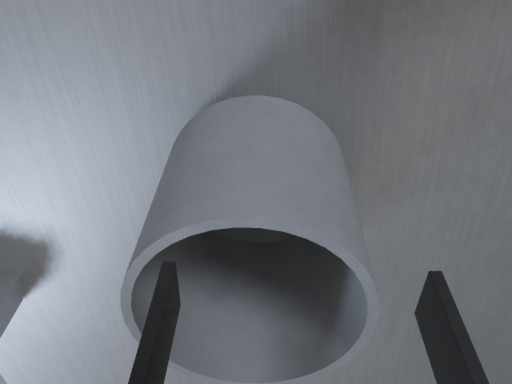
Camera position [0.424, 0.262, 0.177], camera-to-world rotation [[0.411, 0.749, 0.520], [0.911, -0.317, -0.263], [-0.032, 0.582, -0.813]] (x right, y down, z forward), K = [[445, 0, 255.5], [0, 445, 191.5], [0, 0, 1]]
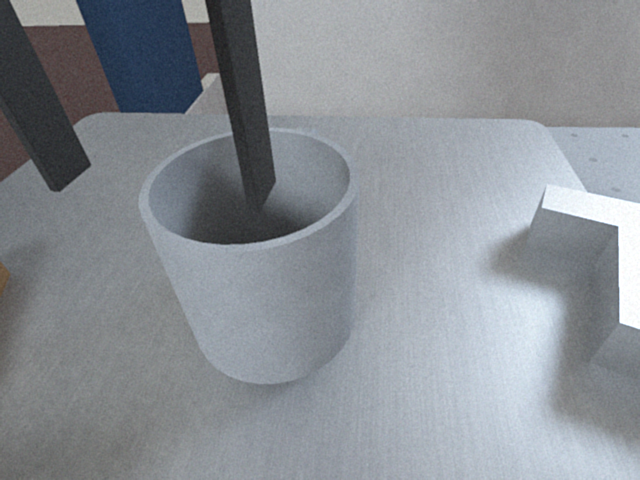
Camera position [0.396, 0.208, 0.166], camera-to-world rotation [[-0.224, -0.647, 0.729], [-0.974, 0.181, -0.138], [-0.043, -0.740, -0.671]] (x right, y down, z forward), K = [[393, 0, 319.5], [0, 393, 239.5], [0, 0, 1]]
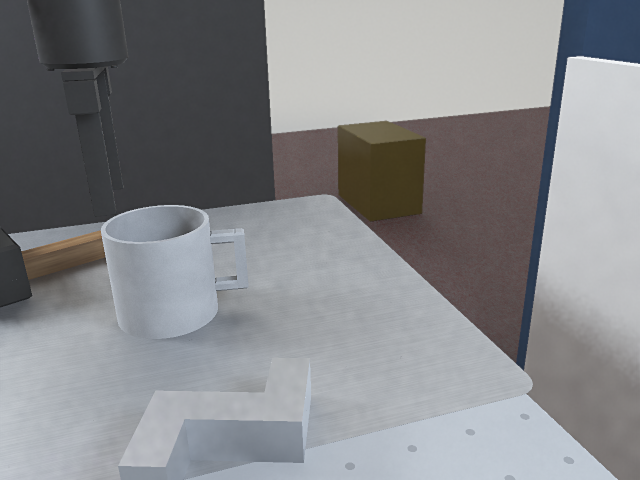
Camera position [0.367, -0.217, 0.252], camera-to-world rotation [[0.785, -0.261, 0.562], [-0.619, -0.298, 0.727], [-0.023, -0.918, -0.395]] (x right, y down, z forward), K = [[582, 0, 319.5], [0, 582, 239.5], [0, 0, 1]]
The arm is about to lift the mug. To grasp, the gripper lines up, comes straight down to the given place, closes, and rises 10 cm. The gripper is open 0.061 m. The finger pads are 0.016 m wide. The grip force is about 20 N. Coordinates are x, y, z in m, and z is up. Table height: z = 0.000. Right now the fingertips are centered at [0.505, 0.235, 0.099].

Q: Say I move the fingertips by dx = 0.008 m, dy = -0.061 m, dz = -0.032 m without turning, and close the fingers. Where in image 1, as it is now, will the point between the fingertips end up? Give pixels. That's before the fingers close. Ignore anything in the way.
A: [142, 278]

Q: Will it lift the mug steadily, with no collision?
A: Yes.

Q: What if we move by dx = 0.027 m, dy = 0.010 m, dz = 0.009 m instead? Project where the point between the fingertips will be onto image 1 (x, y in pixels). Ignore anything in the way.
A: [374, 367]

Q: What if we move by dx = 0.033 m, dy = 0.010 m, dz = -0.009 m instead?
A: [367, 326]

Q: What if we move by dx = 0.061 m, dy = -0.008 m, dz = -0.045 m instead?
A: [328, 302]

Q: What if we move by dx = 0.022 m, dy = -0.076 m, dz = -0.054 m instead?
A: [143, 271]

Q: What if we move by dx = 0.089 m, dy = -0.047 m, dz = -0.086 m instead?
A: [269, 293]

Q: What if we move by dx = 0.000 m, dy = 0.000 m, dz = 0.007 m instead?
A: [300, 308]

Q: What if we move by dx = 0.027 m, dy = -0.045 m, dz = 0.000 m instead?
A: [192, 379]

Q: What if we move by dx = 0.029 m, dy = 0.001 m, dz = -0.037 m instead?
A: [327, 258]
